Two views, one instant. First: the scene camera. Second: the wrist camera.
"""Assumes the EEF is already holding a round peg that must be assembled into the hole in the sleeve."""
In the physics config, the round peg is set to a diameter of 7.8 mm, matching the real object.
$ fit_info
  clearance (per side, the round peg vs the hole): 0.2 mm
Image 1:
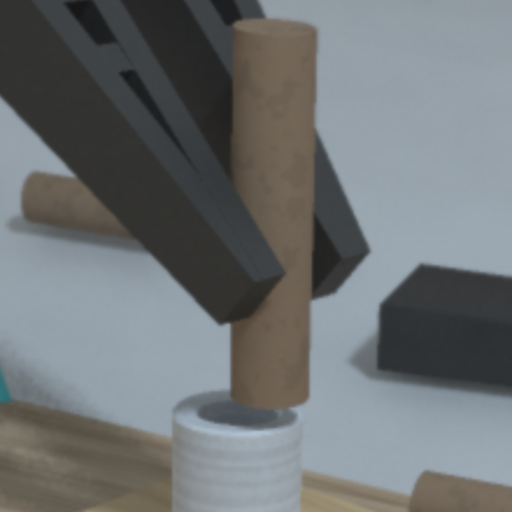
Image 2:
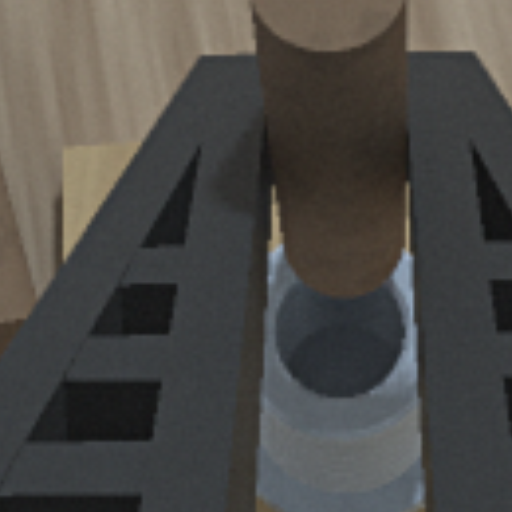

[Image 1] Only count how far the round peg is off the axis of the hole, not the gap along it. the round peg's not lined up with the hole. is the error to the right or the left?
to the right
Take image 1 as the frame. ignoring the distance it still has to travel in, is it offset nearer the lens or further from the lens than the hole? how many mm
nearer the lens, 4 mm
